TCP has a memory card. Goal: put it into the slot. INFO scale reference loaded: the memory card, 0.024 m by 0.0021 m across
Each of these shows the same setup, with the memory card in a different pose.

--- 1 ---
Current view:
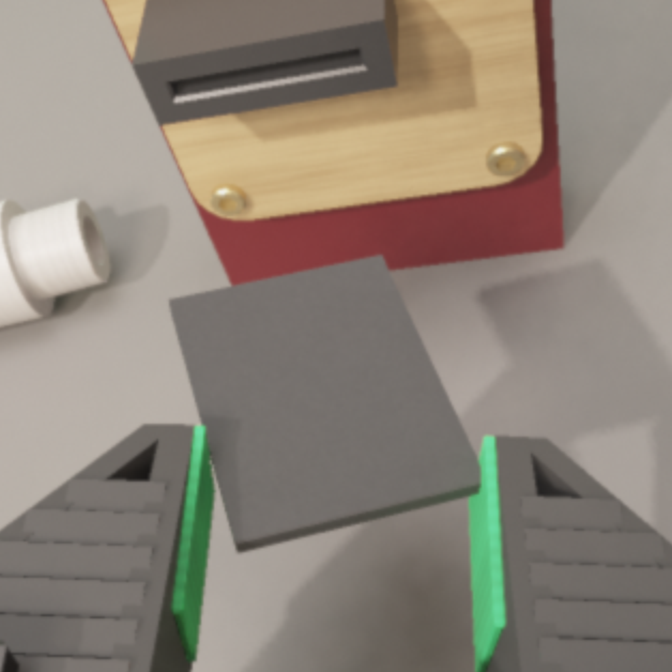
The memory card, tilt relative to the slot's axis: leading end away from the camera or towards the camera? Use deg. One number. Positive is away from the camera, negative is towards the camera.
+7
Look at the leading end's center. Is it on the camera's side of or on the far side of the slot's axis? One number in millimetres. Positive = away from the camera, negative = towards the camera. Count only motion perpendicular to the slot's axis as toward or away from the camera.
+2.6
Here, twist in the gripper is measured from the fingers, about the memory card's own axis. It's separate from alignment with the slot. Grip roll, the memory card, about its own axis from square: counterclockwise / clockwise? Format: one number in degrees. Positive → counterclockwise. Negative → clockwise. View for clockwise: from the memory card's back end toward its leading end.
+1
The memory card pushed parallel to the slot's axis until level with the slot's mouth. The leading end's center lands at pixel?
(292, 96)

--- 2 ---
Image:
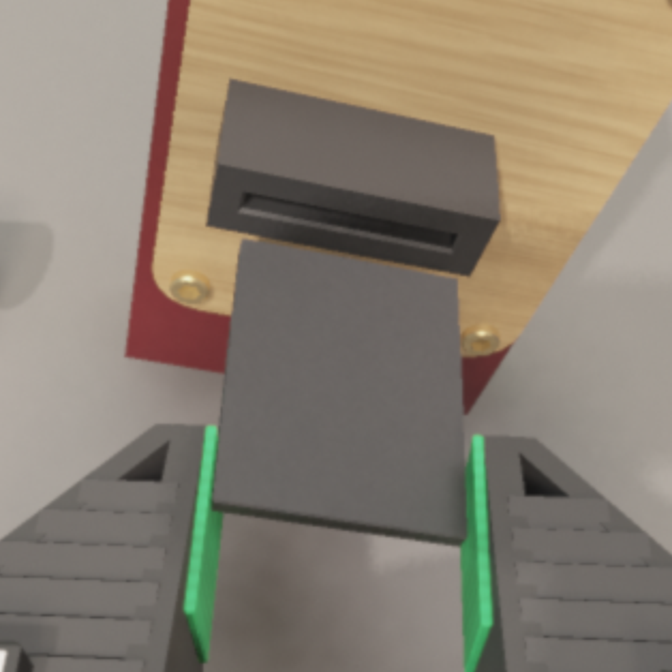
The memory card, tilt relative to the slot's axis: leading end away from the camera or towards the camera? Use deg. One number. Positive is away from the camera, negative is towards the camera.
0
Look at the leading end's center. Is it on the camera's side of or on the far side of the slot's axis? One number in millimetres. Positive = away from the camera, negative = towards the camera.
0.0
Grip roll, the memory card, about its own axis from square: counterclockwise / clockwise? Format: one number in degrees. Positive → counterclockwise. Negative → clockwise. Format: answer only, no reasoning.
-13
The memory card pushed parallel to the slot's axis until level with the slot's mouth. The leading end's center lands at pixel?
(350, 223)

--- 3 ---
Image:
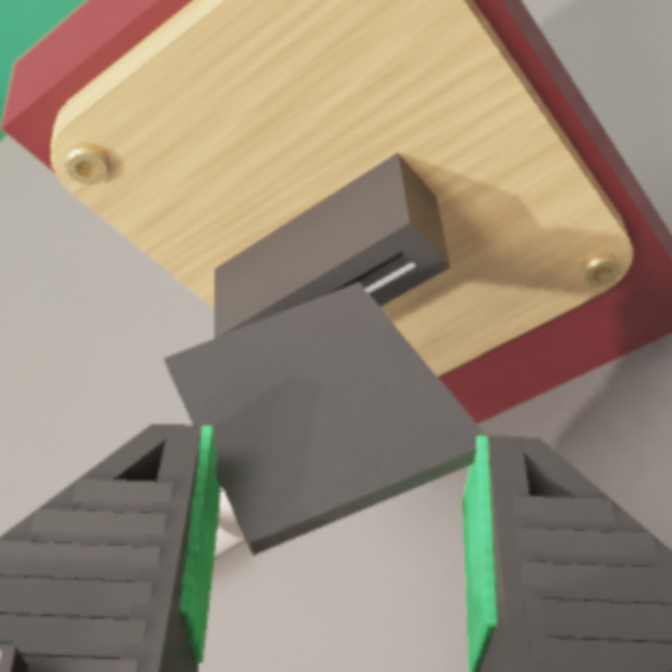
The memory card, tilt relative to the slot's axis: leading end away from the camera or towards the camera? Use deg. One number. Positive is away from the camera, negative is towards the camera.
+14
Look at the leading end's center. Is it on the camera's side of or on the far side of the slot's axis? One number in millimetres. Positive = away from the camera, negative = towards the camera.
-11.5
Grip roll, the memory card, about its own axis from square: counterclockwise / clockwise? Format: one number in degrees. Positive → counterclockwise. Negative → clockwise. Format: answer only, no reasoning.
+13
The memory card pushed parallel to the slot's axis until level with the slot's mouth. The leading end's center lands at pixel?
(261, 241)

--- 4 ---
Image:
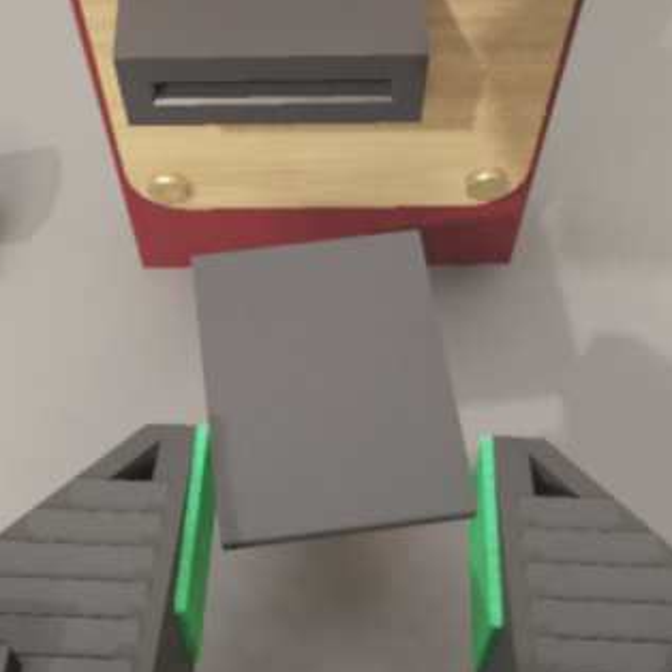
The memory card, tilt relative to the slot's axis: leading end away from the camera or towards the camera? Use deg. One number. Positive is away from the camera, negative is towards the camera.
0
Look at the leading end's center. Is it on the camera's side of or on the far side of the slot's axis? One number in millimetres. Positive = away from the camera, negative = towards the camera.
+8.7
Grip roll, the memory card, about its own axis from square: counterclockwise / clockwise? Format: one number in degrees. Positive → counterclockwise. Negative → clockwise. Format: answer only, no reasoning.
0
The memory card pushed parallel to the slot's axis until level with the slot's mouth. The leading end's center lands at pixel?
(304, 149)

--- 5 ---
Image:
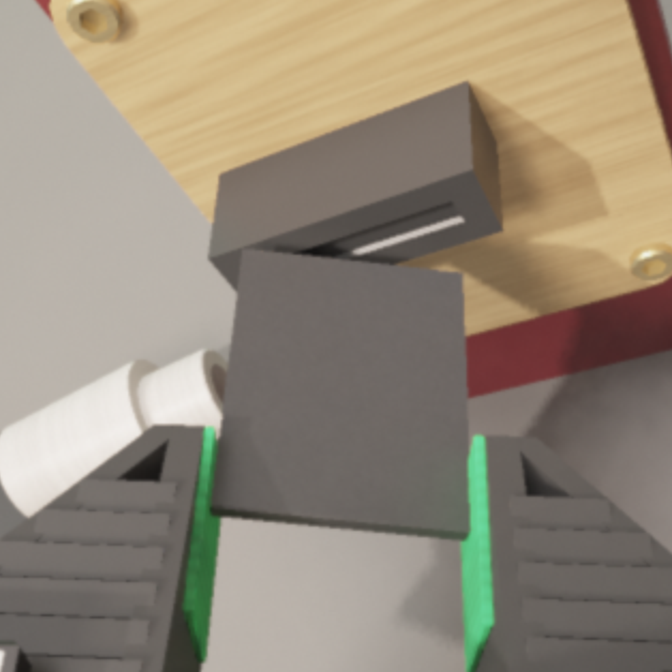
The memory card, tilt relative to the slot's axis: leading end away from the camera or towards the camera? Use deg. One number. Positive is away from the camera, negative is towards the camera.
+1
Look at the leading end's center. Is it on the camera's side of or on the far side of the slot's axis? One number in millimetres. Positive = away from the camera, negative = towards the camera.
+0.1
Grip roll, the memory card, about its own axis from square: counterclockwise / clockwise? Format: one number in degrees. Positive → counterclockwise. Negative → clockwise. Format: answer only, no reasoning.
-6
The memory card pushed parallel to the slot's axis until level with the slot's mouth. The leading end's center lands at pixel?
(352, 245)

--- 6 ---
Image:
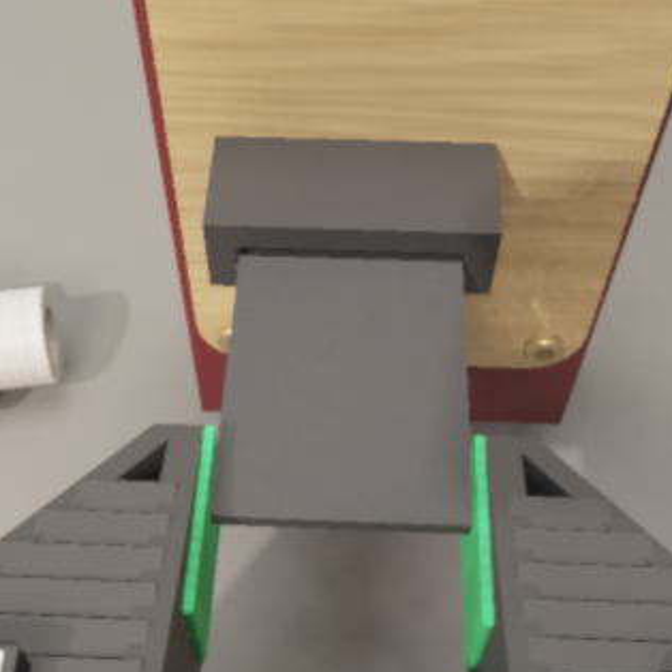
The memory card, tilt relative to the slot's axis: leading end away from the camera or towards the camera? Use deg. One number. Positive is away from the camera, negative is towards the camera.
0
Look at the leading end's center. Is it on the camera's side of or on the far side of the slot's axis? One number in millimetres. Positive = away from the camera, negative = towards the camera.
0.0
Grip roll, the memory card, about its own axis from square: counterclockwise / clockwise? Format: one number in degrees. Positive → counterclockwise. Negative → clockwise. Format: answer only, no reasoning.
0
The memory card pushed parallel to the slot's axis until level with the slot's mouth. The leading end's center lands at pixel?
(350, 260)

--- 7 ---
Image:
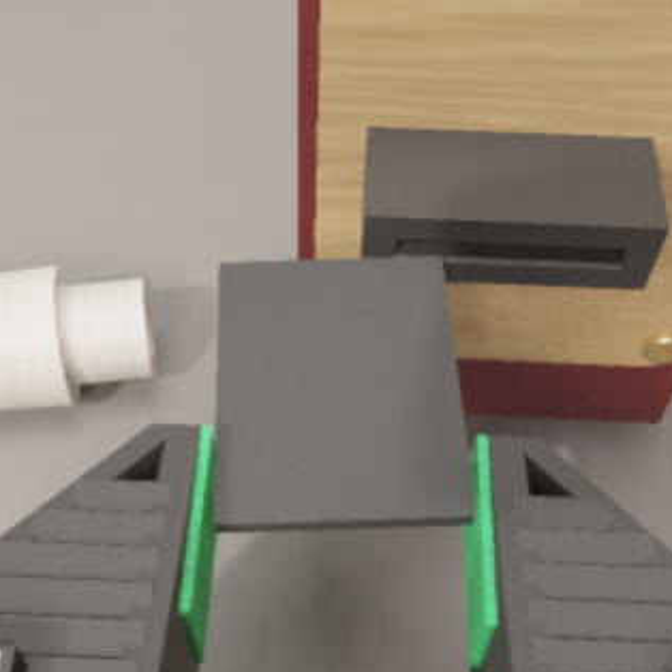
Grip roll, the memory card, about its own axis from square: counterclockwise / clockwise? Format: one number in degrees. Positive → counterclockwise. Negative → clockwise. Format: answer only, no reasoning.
0
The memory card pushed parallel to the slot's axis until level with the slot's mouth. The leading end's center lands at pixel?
(330, 256)

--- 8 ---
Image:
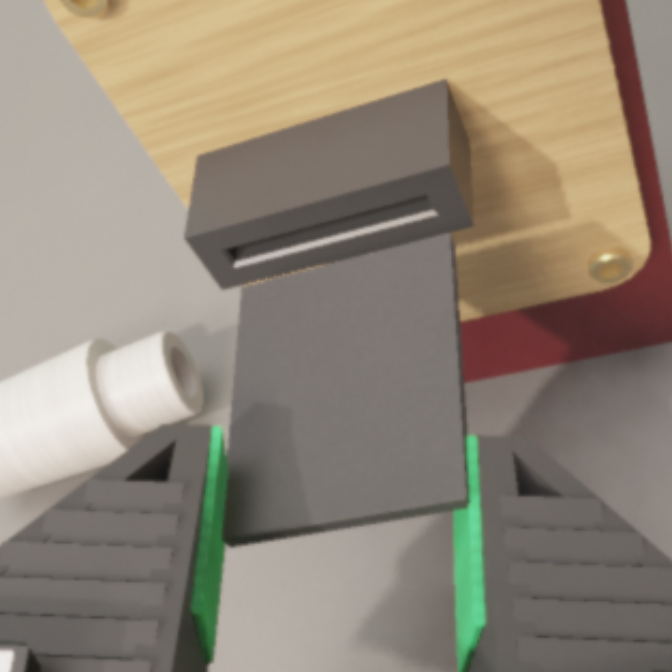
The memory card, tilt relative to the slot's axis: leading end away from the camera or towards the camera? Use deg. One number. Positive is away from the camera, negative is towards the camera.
+1
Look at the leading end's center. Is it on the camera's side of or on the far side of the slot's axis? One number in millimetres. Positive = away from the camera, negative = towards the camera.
-1.3
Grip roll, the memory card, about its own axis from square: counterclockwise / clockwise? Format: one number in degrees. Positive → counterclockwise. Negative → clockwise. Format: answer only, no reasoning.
+22
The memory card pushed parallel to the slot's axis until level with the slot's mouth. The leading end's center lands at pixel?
(346, 225)
